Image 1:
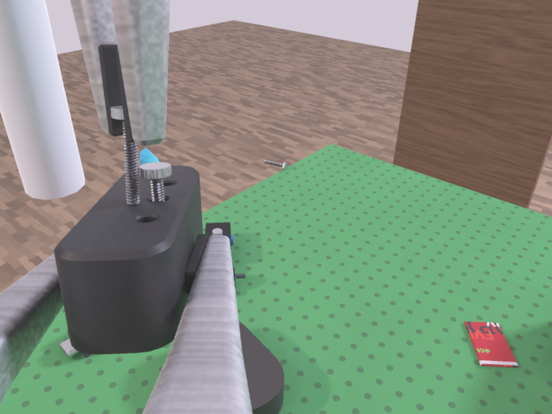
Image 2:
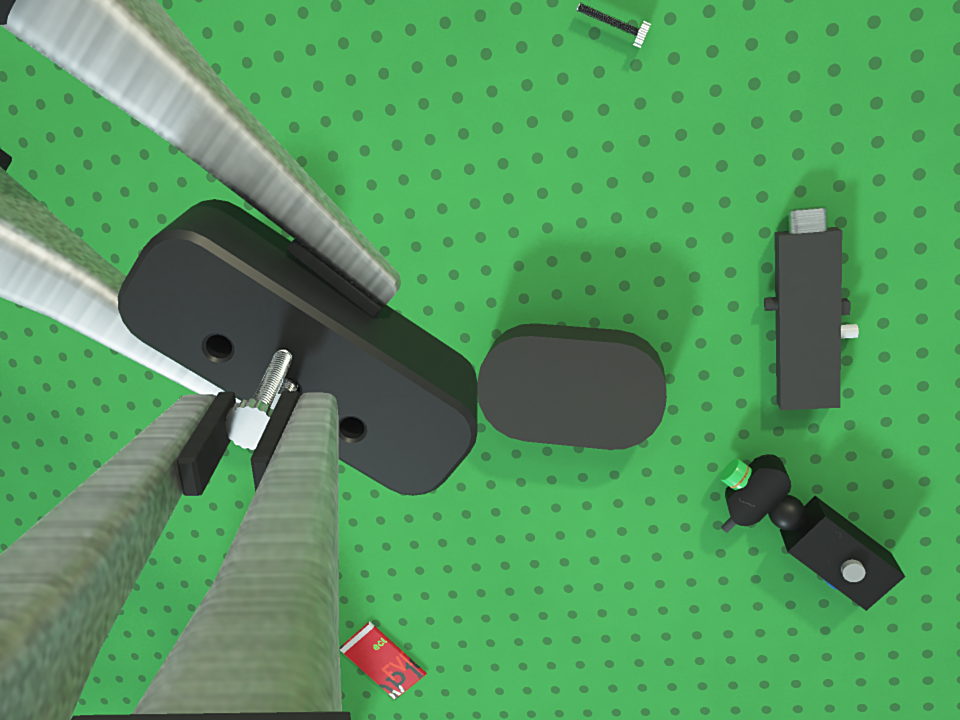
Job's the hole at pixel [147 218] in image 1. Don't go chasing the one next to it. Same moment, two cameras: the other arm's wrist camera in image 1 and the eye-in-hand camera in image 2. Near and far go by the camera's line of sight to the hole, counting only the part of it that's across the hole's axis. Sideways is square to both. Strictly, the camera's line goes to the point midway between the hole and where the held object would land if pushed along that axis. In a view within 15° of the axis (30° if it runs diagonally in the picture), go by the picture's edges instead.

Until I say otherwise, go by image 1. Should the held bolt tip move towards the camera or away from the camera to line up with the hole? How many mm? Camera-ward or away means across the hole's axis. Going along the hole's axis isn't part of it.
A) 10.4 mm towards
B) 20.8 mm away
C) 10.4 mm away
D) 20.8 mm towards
A
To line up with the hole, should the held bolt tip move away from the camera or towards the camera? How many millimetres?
10.4 mm towards
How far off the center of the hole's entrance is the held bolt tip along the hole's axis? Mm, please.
0.2 mm
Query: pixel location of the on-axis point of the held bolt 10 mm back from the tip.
[131, 159]
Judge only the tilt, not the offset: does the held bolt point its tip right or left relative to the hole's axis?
Left
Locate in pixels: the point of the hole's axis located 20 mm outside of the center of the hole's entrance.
[137, 122]
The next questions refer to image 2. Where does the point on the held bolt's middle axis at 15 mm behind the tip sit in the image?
[261, 404]
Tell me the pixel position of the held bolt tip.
[283, 357]
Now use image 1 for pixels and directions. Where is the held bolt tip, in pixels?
[133, 202]
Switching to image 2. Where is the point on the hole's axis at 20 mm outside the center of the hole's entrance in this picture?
[177, 405]
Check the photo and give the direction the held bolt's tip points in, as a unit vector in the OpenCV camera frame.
[0.01, -0.47, 0.88]
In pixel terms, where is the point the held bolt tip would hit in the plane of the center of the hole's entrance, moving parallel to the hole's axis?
[283, 356]
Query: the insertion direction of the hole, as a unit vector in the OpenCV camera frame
[-0.01, -0.42, 0.91]
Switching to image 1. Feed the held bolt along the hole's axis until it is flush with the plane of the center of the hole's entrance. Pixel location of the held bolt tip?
[133, 203]
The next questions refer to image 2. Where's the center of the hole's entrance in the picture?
[218, 348]
